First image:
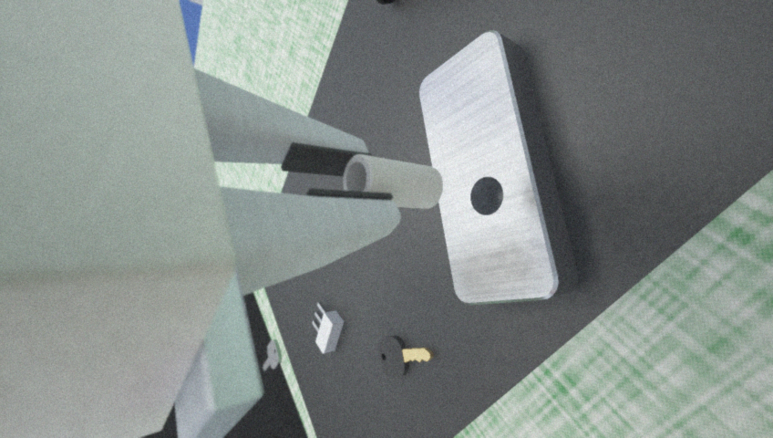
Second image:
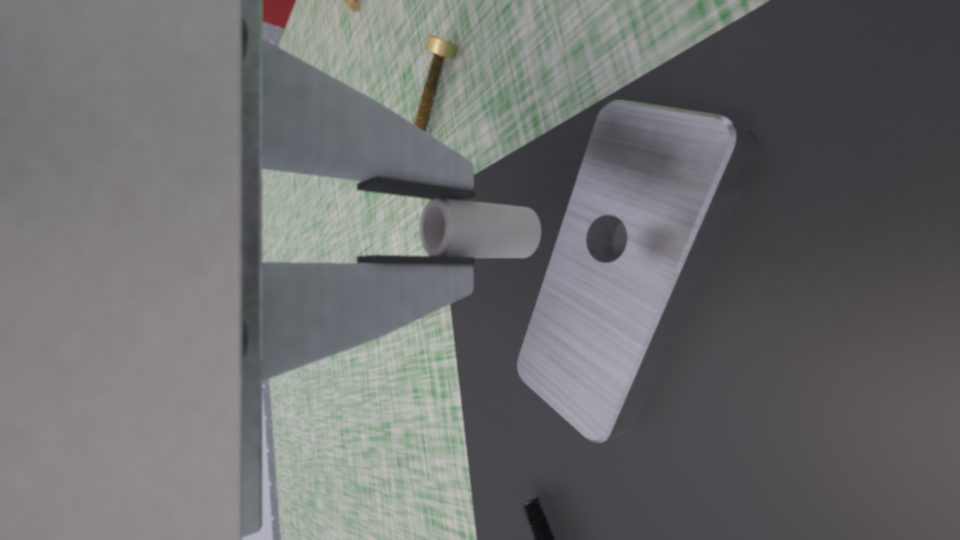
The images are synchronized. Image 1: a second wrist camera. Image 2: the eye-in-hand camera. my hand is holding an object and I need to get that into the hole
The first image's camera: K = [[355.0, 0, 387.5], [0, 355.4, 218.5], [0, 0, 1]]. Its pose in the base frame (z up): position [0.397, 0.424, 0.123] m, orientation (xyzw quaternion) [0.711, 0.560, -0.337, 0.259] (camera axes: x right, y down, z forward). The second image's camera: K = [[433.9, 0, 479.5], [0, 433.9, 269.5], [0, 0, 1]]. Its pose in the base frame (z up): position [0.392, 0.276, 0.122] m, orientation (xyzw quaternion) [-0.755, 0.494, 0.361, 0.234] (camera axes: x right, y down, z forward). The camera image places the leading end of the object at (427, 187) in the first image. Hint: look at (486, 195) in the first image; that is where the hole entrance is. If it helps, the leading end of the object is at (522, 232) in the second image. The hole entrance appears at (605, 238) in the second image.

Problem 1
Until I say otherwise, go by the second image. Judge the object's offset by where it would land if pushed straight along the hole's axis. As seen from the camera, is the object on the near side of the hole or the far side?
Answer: far

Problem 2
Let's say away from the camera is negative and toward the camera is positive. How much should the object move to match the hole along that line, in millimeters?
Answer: +2 mm

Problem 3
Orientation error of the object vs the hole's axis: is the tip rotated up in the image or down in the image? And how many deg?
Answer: 1° up

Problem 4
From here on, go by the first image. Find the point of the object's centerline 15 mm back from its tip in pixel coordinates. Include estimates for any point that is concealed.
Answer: (390, 183)

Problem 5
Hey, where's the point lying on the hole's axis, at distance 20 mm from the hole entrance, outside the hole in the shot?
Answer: (450, 193)

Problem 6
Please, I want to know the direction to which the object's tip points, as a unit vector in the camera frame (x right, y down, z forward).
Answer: [0.76, 0.02, 0.64]

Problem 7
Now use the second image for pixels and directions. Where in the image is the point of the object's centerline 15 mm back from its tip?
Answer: (475, 230)

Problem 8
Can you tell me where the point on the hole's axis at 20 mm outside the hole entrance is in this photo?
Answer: (562, 235)

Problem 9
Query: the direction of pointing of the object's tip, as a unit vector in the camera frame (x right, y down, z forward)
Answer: [0.79, -0.01, 0.62]

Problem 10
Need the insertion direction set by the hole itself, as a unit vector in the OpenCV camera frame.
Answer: [0.78, 0.00, 0.63]

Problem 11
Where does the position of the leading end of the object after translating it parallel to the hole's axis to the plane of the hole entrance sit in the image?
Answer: (600, 238)

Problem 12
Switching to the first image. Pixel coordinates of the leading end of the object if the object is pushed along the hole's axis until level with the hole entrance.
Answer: (490, 193)
